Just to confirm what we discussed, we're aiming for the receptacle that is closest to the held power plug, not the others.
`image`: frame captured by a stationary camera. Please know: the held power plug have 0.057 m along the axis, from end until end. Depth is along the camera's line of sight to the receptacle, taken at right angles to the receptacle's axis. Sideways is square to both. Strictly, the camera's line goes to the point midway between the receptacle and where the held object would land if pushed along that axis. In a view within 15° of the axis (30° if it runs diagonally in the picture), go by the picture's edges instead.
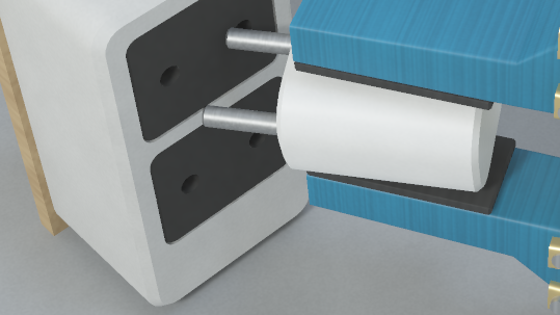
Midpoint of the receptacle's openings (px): (206, 52)
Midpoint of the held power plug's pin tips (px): (216, 76)
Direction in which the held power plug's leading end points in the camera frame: [-0.98, -0.11, 0.18]
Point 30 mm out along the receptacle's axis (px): (301, 128)
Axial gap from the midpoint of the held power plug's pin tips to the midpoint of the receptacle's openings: 6.5 mm
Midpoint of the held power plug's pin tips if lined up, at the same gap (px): (226, 68)
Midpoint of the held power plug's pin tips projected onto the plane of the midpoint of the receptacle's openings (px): (196, 60)
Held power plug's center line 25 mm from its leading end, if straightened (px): (296, 140)

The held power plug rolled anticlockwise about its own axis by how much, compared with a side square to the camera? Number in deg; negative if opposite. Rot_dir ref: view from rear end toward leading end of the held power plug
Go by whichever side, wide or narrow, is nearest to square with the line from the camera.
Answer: -31

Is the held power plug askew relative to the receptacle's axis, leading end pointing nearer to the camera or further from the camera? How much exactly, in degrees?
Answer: 17 deg nearer

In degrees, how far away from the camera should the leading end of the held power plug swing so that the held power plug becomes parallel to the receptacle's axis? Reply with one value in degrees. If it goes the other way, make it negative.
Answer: 17

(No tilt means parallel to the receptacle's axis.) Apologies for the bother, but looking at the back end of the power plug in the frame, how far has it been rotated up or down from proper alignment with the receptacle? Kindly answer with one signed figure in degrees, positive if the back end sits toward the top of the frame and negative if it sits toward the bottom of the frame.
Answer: +31°

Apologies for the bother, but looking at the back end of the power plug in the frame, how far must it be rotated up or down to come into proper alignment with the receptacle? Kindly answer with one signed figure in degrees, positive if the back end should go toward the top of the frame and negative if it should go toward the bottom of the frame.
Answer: -31°

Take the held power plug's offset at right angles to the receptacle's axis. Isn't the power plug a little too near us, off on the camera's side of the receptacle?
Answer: Yes

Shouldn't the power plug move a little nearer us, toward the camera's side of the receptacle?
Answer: No

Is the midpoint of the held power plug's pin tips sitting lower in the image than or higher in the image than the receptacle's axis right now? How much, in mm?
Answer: 2.4 mm lower

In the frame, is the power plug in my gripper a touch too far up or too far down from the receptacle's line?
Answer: down

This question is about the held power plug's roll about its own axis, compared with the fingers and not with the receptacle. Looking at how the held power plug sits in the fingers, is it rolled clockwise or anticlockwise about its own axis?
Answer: Anticlockwise

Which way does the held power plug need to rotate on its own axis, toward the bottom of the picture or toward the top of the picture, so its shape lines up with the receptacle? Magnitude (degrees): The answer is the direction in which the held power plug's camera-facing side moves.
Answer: 12 deg up
